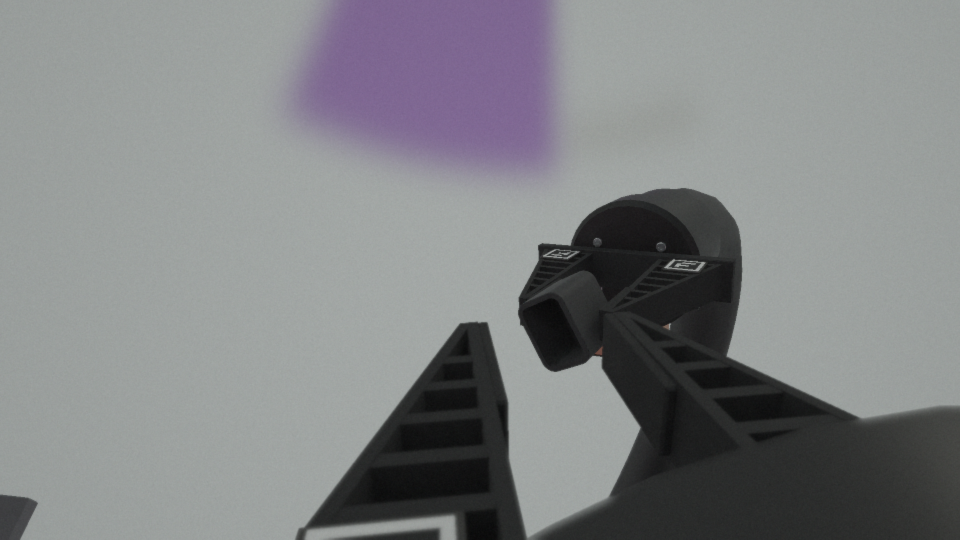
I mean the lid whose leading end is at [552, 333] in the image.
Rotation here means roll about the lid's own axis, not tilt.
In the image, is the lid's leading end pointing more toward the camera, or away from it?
Toward
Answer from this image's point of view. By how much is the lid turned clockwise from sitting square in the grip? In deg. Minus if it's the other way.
-28
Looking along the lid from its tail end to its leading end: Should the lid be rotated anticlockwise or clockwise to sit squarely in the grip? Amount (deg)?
28° anticlockwise
